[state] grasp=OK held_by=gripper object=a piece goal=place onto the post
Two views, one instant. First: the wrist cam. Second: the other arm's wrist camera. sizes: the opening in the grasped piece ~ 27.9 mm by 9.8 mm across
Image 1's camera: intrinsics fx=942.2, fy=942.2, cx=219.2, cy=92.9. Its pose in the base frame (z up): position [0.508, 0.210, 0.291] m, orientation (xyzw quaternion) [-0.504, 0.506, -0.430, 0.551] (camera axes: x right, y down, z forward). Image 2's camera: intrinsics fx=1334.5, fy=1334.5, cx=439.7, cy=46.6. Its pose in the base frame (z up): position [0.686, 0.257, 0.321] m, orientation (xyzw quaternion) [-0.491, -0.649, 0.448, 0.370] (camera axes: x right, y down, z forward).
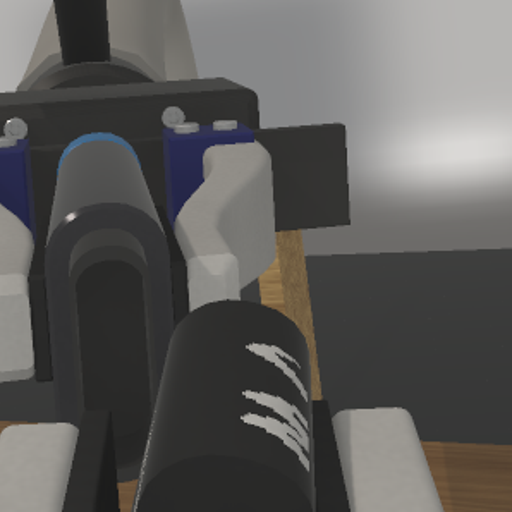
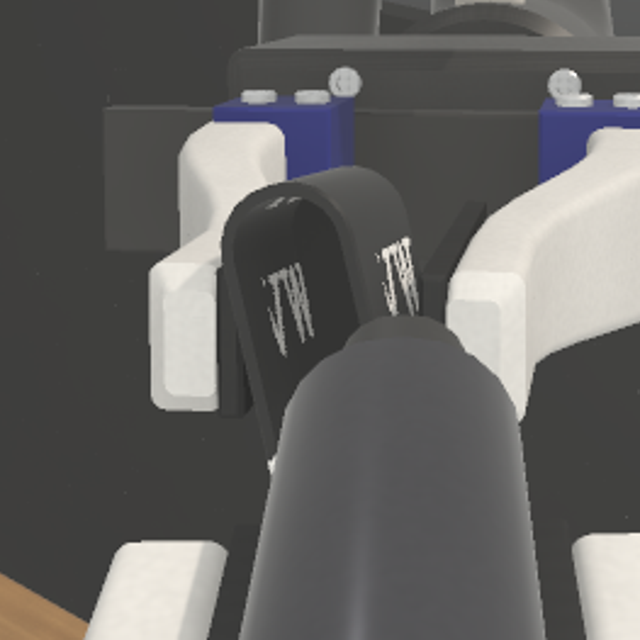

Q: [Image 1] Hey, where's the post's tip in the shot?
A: (115, 365)

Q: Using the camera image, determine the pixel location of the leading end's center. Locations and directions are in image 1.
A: (216, 439)

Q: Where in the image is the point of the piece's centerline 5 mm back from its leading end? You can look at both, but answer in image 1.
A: (212, 480)

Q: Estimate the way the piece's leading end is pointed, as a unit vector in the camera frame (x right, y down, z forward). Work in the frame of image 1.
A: [0.07, -0.35, 0.93]

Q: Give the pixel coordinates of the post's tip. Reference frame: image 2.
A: (406, 489)

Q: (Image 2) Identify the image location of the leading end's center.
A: (311, 357)

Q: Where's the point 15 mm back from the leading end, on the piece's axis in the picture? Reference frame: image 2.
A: (359, 324)

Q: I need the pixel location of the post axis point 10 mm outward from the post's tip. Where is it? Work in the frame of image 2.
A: (408, 415)

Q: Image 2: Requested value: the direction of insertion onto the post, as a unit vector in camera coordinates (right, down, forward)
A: [0.01, 0.25, -0.97]

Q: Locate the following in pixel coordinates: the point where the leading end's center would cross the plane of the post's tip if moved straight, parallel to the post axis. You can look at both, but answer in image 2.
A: (287, 494)

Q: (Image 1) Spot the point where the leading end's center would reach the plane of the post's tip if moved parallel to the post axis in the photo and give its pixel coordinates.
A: (191, 359)

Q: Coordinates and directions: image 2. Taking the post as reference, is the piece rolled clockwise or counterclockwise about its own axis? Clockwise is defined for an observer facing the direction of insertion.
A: Clockwise

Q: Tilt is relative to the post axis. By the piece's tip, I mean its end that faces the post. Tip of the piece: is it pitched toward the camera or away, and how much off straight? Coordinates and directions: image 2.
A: Toward, 14°

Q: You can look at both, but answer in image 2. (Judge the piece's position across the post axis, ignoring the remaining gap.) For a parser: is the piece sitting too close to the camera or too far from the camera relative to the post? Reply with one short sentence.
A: It is too far from the camera.

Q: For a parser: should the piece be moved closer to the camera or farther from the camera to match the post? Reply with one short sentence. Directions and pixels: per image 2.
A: It should be moved closer to the camera.

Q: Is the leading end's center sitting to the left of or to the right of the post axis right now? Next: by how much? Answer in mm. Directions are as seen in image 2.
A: Left, 8.4 mm

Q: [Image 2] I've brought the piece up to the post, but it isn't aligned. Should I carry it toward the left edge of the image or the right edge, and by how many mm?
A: The right edge, 8.4 mm

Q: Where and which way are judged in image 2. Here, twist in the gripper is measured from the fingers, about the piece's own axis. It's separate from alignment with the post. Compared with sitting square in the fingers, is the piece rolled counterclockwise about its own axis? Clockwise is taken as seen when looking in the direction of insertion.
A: No

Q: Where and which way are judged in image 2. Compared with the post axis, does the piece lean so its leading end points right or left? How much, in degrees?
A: Left, 14°

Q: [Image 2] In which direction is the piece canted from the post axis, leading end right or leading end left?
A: Left
